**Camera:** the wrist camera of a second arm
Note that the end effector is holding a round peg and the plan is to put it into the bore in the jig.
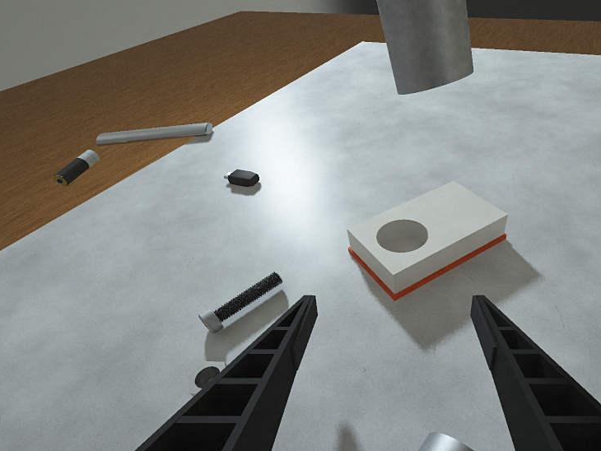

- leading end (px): (434, 82)
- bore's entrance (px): (402, 235)
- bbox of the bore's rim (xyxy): [376, 219, 428, 252]
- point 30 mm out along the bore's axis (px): (399, 188)
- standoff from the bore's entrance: 79.8 mm
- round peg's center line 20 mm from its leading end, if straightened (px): (436, 15)
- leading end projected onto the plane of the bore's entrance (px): (431, 245)
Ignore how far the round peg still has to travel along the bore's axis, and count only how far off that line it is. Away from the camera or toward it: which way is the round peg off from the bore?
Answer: toward
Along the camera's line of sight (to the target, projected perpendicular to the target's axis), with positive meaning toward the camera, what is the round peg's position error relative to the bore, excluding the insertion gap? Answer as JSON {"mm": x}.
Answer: {"mm": 9.7}
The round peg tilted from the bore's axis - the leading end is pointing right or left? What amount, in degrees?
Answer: right, 11.8°
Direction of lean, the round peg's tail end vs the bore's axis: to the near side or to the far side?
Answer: far side
